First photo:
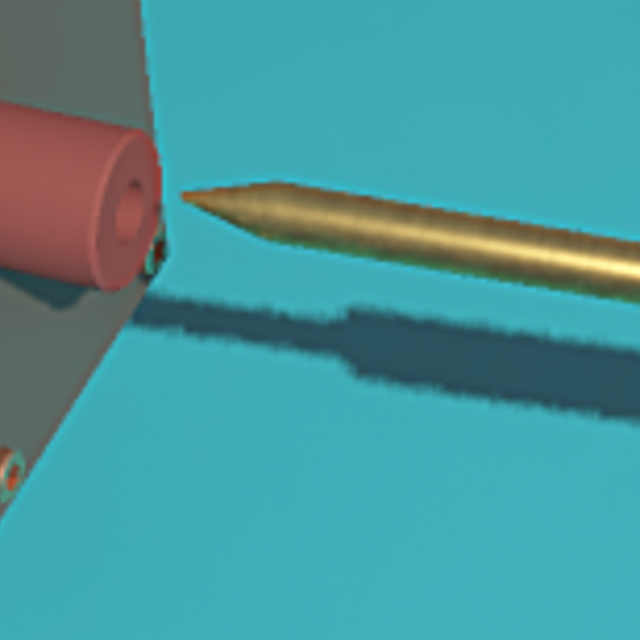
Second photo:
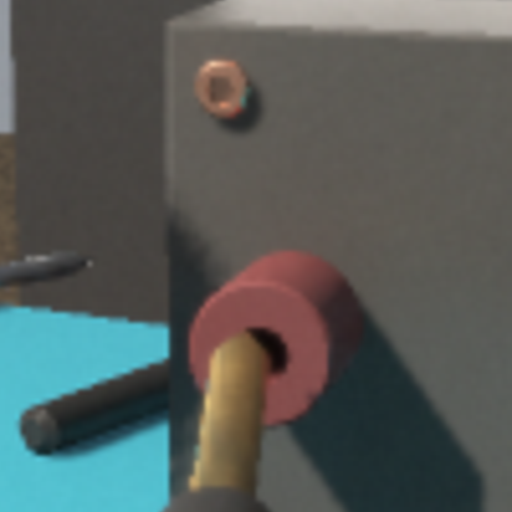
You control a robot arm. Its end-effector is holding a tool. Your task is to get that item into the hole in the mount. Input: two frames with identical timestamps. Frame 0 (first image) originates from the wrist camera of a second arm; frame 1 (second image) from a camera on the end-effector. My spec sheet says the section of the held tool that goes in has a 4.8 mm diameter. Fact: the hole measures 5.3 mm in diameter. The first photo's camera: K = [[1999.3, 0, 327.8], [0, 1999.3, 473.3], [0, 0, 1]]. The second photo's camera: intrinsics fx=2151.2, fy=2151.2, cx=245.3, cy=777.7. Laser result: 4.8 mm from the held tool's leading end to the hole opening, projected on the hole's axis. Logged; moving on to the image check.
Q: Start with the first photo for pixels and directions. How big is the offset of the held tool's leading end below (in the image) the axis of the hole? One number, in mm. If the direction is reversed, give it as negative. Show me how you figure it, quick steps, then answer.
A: Tip at [181, 196], hole at [130, 213]
Gap along the axis ≈ 4.8 mm
Pushed straight in, it lands at [125, 184]
Its miss has a component of 27.4 px up in the image
Scale that way ≈ 12.75 px/mm
Offset = 27.4 / 12.75 = 2.1 mm
Answer: -2.1
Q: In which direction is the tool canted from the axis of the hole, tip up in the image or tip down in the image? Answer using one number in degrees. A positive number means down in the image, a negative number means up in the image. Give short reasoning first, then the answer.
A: Tip at [181, 196]
30 mm back along its center line: [562, 260]
If it were straight, that would be at [554, 276]
The difference has a component of 18.3 px up in the image
At about 13.33 px/mm, that's 18.3 / 13.33 = 1.4 mm
Its back end leans asin(1.4 / 30) = 3° that way, so its tip points down in the image
Answer: 3
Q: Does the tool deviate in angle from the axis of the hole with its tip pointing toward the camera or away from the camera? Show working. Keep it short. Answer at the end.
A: If it were straight, the tool would be seen about 69° from end-on
It's seen about 83° from end-on
Its back end leans 83 - 69 = 14° away from the camera, so its tip points toward the camera
Answer: toward
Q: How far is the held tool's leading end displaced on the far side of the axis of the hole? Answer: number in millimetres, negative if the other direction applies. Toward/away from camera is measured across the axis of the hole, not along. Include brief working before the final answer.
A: The first photo: tip at [181, 196], hole at [130, 213]
The second photo: tip at [244, 334], hole at [259, 356]
Let g be the gap along the axis, d the offset away from the first photo's camera, and s the offset downward in the first photo
s ≈ -2.2 mm
In the first photo it looks 3.6 mm out along the axis: 0.93 g + 0.37 d = 3.6
In the second photo it looks -2.2 mm across the axis (down is positive): 1.0 d + 0.02 s = -2.2
Solving: g = 4.7 mm, d = -2.2 mm
Answer: -2.2
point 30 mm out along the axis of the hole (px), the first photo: [492, 292]
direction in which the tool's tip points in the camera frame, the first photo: [-0.99, -0.17, 0.03]
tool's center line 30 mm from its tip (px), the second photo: [225, 481]
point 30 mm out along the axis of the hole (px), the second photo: [163, 451]
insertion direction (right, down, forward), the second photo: [0.25, -0.41, 0.88]
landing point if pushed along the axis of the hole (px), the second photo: [258, 321]
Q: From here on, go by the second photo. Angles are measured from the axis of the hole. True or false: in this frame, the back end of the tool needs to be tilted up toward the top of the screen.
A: True
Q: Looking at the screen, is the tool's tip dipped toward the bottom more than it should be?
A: No
